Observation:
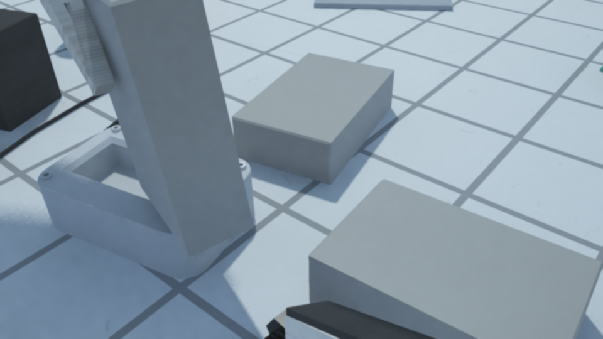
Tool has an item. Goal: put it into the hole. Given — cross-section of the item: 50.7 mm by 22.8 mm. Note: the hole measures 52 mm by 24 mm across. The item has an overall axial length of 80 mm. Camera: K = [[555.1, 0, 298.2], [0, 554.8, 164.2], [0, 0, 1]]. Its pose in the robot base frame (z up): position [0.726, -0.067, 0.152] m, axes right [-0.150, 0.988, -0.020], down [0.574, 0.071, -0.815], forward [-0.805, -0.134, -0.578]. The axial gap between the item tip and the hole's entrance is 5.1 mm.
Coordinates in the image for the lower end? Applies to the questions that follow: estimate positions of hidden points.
(193, 207)

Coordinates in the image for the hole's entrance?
(138, 168)

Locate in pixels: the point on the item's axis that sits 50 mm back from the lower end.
(155, 76)

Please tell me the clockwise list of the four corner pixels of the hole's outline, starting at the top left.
(69, 168), (110, 139), (208, 169), (171, 203)

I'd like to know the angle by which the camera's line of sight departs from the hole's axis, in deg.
56 degrees

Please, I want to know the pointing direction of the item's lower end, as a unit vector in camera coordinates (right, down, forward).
[0.13, 0.84, 0.52]

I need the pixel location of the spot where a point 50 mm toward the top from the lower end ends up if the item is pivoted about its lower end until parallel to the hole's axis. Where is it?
(172, 79)

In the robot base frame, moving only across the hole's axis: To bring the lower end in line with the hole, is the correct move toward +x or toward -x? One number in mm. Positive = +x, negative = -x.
-26.7

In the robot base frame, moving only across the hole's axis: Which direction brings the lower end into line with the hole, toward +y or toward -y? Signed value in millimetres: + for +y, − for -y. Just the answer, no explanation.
-32.2

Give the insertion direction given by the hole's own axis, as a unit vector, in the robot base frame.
[0.00, 0.00, -1.00]

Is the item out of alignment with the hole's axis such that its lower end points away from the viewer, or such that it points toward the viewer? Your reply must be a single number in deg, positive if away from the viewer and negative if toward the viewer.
-5

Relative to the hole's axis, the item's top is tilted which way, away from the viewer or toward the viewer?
Away

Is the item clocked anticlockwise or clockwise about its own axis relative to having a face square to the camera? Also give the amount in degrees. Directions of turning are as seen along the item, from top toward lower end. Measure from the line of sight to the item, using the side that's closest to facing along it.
Anticlockwise, 13 degrees

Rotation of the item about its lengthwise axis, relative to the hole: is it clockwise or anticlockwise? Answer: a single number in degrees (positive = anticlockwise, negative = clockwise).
-31

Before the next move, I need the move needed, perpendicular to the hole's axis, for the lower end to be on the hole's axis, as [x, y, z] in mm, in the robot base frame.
[-26.7, -32.2, 0.0]

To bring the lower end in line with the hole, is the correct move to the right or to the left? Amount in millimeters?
Left, 17.0 mm

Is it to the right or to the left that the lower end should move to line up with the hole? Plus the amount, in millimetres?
Left, 17.0 mm

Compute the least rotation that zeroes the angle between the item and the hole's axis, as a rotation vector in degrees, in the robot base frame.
[-7, 2, 0]

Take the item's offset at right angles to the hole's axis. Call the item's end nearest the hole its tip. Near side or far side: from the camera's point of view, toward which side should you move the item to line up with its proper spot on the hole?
Far side

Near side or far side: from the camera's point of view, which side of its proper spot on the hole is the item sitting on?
Near side
